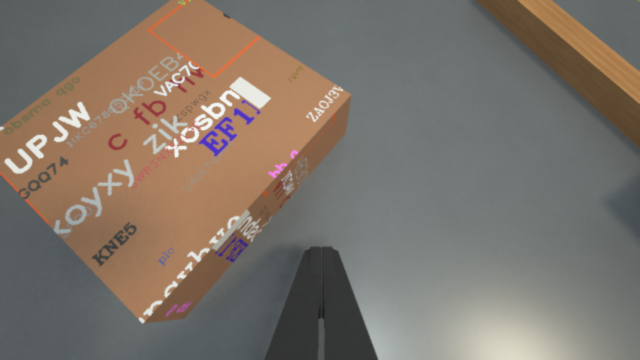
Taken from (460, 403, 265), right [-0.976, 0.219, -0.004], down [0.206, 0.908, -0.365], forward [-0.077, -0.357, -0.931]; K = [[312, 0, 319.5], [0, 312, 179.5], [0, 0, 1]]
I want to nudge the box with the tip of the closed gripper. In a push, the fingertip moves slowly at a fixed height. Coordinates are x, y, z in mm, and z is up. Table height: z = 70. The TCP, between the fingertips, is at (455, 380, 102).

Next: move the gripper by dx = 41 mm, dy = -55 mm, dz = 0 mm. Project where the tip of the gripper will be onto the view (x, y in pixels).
(229, 172)

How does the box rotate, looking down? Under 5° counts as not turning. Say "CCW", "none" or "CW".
none
